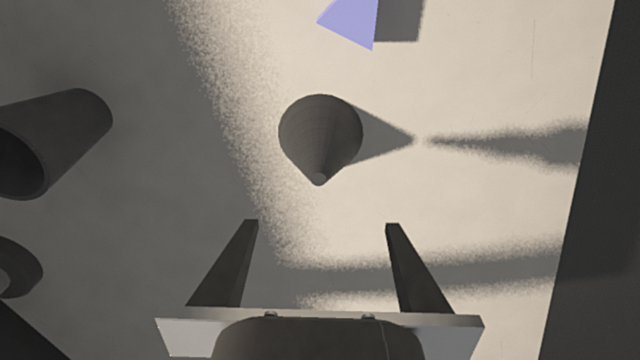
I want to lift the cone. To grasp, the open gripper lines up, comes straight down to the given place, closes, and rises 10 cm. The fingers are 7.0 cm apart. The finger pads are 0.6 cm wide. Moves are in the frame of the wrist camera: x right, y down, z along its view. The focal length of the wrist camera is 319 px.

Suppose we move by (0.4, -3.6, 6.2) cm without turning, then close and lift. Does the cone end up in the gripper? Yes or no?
Yes
